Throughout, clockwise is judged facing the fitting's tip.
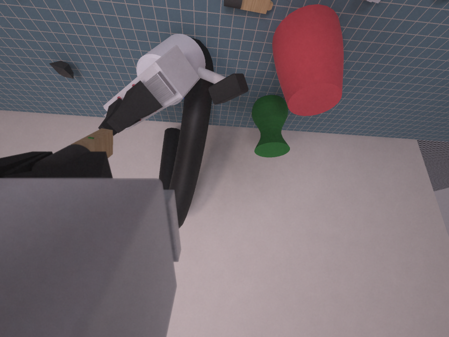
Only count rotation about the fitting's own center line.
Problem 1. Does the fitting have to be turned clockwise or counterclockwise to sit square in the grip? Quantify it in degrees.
11.1° clockwise
